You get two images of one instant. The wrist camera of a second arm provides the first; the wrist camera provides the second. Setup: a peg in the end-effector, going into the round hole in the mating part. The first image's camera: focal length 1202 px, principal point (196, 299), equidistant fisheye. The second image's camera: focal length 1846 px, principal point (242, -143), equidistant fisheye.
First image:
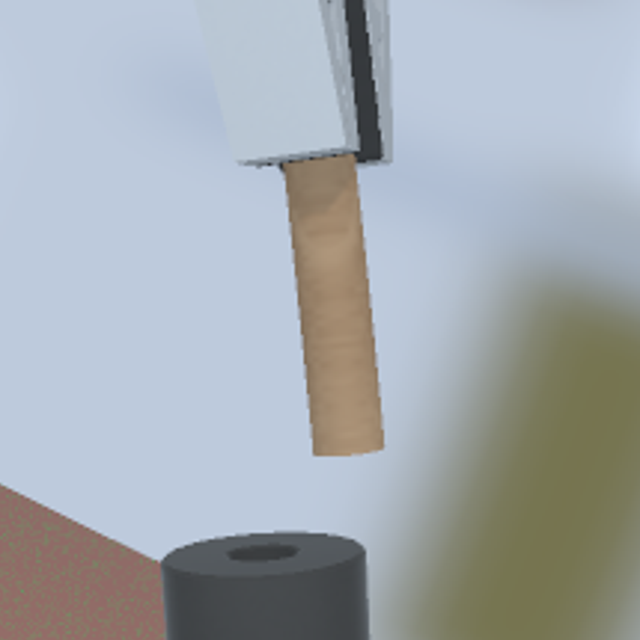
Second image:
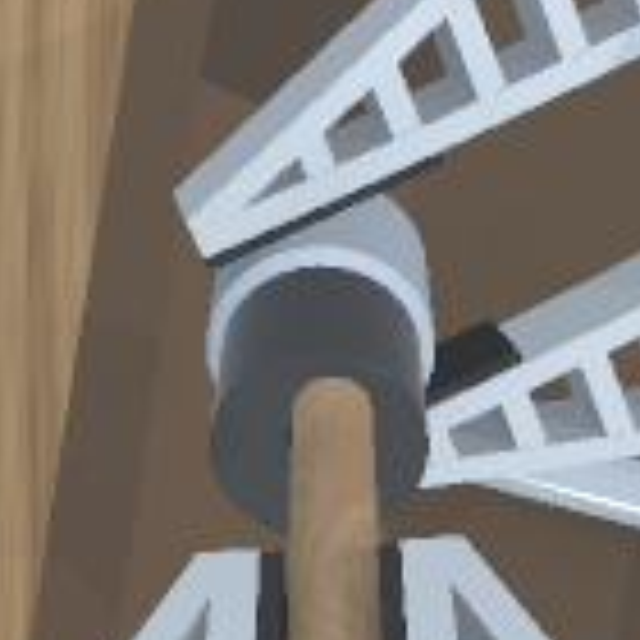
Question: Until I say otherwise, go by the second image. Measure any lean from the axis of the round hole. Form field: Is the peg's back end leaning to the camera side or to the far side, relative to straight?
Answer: The back end leans 2° to the far side.
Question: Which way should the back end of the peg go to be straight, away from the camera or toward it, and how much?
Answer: Toward the camera, 2 degrees.
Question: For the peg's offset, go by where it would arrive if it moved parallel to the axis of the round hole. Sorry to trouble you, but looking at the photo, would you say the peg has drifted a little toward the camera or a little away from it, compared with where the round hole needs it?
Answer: toward
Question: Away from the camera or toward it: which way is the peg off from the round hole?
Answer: toward
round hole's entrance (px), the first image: (262, 552)
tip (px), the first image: (349, 450)
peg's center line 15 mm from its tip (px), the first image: (333, 294)
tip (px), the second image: (332, 411)
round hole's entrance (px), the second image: (319, 451)
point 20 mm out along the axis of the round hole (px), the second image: (316, 568)
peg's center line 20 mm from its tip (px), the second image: (333, 543)
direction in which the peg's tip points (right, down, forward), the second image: [0.04, -0.24, 0.97]
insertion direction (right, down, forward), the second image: [0.05, -0.20, 0.98]
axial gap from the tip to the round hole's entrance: 0.0105 m
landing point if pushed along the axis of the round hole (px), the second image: (332, 356)
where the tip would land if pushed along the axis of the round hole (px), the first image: (354, 557)
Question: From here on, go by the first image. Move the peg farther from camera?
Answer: Yes
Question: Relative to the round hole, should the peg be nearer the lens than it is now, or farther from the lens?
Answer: Farther
